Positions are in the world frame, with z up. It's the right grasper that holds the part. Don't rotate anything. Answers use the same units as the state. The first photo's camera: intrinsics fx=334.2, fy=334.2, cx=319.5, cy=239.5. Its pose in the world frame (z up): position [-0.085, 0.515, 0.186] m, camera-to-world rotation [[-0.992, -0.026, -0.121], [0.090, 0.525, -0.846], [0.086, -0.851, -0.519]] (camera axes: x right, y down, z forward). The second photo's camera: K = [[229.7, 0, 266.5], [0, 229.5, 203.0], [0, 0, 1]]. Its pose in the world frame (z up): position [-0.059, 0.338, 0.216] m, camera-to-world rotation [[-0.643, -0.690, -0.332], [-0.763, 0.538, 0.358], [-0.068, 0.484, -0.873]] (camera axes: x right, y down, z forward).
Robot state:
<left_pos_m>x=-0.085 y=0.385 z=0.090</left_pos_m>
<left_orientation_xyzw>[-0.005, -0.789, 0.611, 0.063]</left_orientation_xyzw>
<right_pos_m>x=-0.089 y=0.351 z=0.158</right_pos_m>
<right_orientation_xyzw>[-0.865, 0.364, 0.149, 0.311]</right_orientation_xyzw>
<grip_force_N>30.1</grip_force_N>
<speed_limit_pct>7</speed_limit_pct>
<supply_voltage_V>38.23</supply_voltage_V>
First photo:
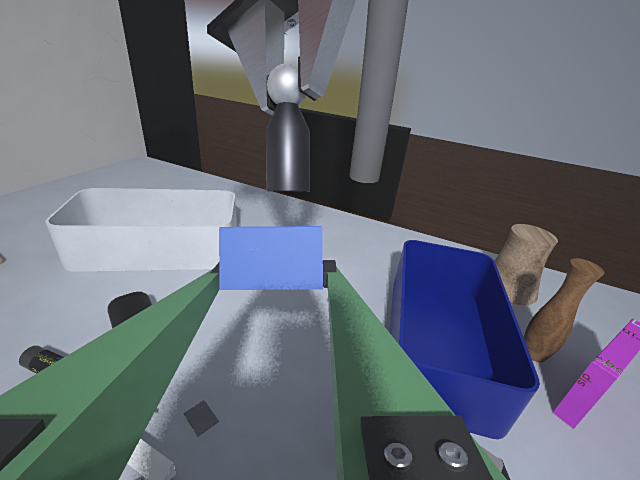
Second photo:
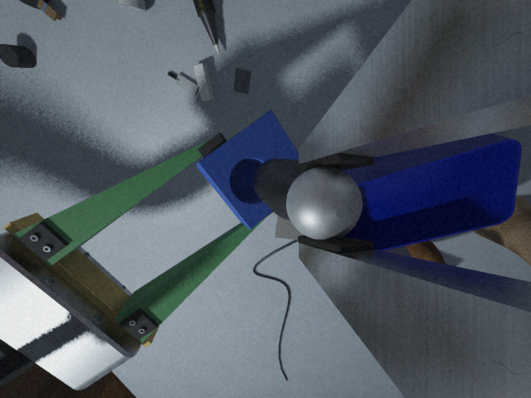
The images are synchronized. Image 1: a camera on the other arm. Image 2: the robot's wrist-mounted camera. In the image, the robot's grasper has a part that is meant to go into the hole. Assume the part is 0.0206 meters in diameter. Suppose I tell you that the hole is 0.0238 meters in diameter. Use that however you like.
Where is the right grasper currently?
x=-0.089 y=0.351 z=0.158
